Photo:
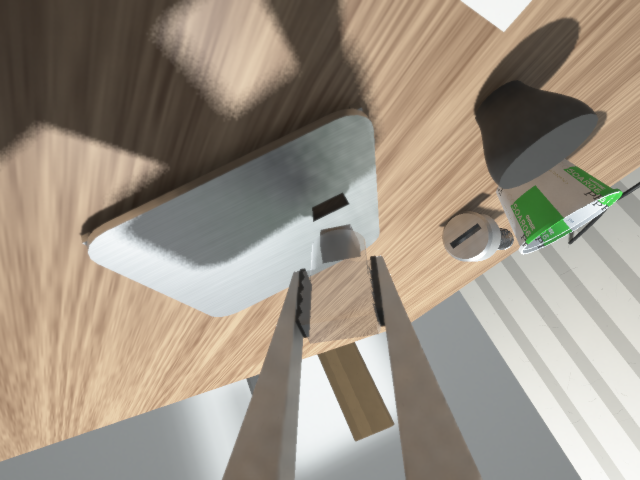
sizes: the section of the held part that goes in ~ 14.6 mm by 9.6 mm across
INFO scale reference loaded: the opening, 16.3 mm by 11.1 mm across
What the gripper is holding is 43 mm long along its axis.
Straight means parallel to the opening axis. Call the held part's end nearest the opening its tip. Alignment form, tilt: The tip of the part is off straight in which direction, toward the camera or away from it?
The tip is off straight by 30° away from the camera.

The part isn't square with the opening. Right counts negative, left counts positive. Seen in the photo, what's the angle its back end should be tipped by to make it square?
-16°

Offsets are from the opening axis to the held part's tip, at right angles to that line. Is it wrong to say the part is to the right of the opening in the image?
Yes

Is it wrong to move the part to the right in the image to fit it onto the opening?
No

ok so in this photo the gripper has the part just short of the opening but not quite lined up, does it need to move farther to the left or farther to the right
farther to the right

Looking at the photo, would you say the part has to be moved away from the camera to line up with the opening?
No
